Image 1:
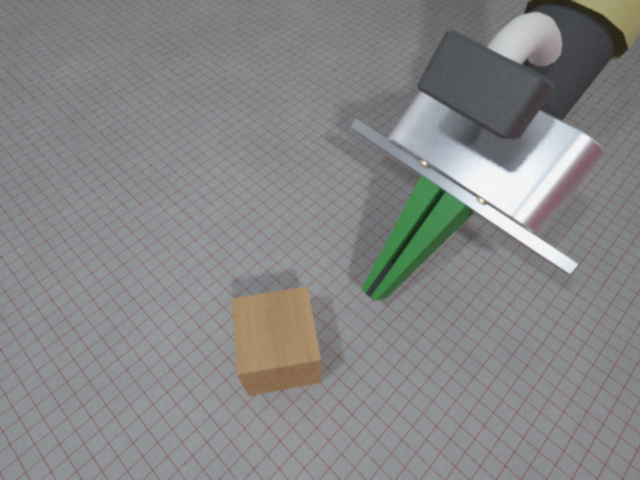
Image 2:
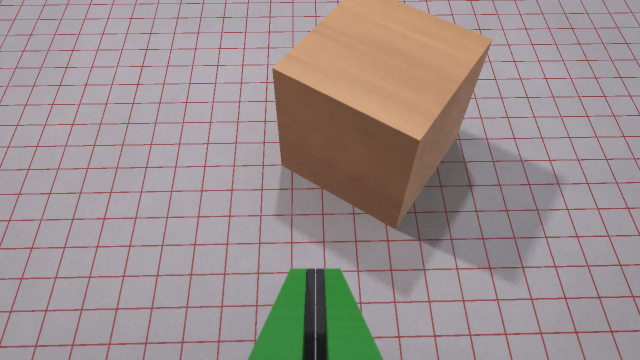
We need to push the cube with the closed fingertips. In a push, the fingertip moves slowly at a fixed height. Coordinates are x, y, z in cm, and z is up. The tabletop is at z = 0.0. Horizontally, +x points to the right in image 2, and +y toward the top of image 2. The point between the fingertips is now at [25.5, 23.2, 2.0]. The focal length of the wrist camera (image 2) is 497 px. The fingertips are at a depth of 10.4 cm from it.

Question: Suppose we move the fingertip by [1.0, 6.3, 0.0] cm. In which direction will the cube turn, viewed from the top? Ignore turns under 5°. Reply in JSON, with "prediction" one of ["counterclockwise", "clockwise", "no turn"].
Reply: {"prediction": "clockwise"}

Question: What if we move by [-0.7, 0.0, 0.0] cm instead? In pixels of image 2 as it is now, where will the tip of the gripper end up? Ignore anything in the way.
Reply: [282, 306]

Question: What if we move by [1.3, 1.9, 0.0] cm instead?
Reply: [372, 225]
